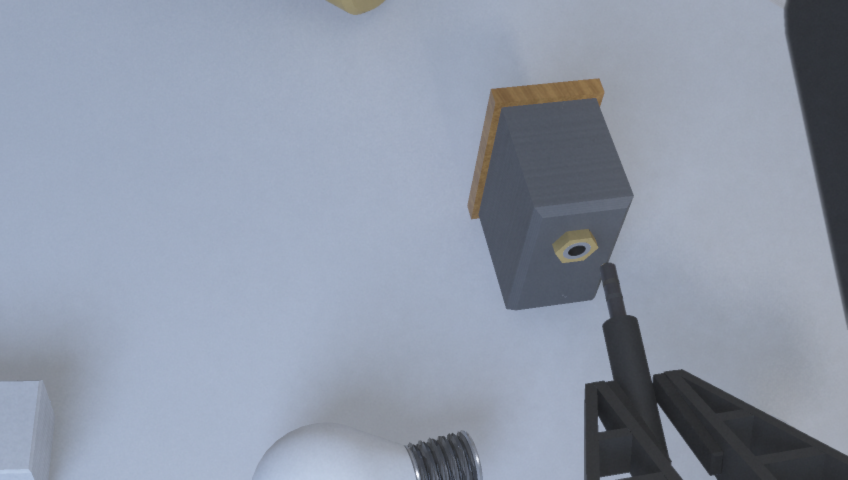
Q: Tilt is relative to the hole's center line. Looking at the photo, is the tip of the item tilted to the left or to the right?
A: To the right.
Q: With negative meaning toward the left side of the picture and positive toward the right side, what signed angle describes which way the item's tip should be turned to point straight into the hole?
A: -6°
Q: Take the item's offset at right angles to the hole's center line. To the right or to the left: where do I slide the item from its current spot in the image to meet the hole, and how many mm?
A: To the left, 5.1 mm
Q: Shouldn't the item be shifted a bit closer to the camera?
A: No
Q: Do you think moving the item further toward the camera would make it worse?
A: Yes
